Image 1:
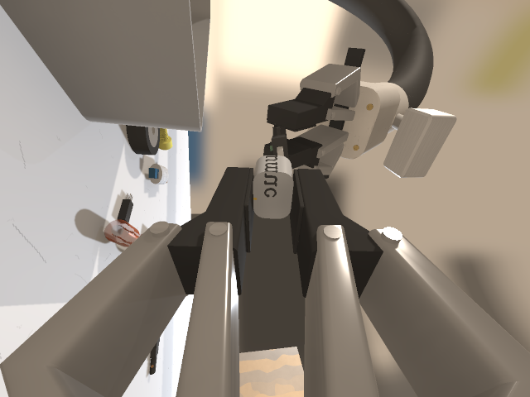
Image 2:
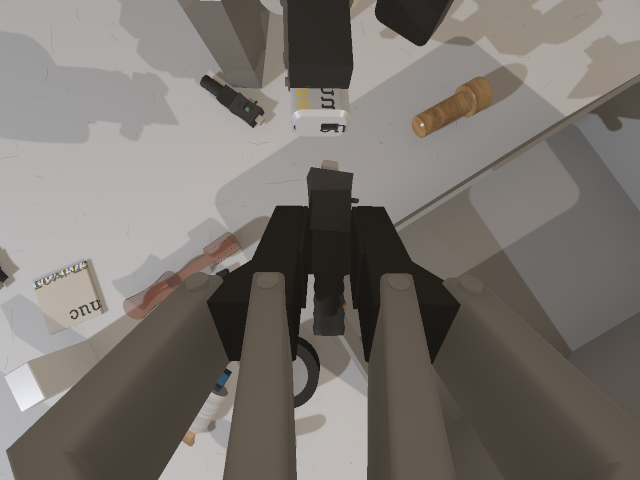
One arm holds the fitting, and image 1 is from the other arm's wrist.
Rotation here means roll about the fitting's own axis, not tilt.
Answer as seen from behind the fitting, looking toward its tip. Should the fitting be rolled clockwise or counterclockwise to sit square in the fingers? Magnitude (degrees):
Counterclockwise, 15°
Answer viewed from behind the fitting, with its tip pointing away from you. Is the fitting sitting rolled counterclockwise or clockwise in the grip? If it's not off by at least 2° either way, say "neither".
Clockwise
